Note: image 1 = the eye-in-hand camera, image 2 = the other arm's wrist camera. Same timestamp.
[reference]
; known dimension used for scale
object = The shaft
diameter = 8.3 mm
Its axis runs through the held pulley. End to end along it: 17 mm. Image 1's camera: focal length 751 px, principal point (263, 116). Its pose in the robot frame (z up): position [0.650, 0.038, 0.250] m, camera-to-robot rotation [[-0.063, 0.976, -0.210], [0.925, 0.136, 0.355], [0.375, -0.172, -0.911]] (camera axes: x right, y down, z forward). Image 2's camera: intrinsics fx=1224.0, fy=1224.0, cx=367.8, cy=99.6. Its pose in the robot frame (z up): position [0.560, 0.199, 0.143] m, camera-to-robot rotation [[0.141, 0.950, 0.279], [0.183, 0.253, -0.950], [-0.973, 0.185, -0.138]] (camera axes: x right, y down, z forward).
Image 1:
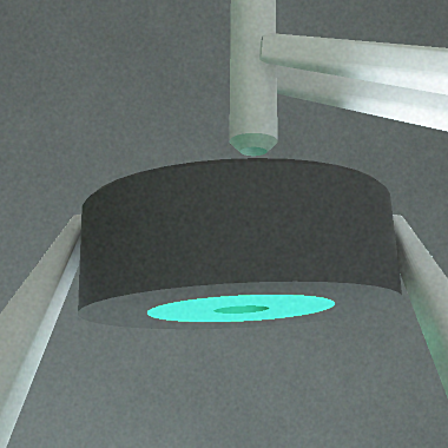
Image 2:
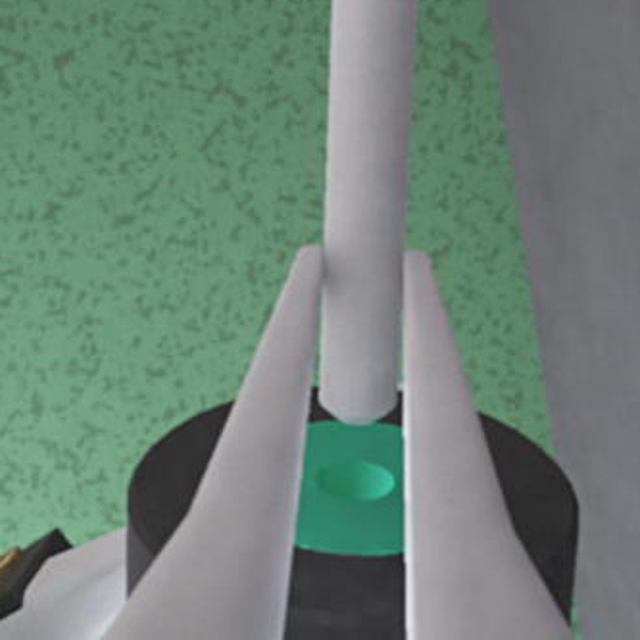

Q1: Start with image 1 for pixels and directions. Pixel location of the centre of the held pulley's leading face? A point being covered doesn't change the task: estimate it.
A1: (237, 205)

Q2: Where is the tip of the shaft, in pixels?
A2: (253, 151)

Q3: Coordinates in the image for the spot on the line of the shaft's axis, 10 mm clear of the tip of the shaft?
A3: (253, 208)

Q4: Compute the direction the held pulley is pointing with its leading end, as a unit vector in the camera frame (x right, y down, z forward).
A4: [-0.05, -0.93, 0.37]

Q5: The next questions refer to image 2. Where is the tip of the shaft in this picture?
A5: (357, 414)

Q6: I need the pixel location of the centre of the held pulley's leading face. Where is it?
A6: (354, 480)

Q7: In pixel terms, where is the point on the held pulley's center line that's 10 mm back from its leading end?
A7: (350, 560)

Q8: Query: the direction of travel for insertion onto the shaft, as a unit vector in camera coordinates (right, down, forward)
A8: [0.04, -0.97, -0.25]

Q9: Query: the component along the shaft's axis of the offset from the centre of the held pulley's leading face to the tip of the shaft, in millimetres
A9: 9.6

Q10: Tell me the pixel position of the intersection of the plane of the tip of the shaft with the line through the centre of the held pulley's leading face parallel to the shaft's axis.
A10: (357, 401)

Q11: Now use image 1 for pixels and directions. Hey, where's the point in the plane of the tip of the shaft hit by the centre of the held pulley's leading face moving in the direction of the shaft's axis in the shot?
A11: (237, 150)

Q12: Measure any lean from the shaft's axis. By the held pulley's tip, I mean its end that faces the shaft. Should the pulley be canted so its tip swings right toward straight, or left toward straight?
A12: Right

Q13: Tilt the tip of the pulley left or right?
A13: Right

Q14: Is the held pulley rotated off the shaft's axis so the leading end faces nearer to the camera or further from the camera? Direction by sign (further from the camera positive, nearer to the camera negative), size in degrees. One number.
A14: 0

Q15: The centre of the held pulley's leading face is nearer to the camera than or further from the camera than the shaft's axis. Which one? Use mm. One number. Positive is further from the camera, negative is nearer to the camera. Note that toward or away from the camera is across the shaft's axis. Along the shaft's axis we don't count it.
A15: -0.5

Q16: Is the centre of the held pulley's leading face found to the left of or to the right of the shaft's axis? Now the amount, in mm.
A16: 2.7 mm left
